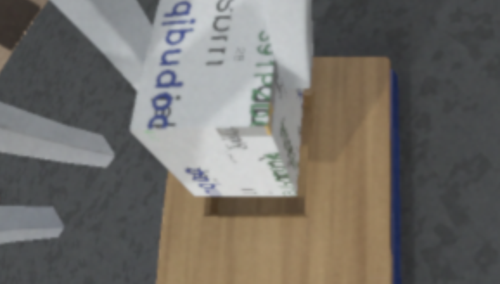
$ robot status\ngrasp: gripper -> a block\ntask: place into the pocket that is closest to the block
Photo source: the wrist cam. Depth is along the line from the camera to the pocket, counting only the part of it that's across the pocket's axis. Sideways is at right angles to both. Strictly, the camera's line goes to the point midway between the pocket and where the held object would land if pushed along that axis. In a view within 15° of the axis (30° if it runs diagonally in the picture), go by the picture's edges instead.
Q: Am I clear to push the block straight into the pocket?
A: Yes. It's lined up and straight, so push it straight in.
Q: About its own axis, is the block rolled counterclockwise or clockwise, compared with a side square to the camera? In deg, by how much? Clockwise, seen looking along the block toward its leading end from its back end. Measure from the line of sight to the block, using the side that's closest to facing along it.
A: clockwise, 29°
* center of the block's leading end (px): (250,129)
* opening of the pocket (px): (260,150)
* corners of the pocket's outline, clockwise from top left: (221,94), (310,92), (304,212), (208,212)
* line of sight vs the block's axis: 28°
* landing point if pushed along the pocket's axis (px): (260,150)
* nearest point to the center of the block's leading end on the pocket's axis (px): (249,129)
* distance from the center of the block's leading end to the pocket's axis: 0.4 mm
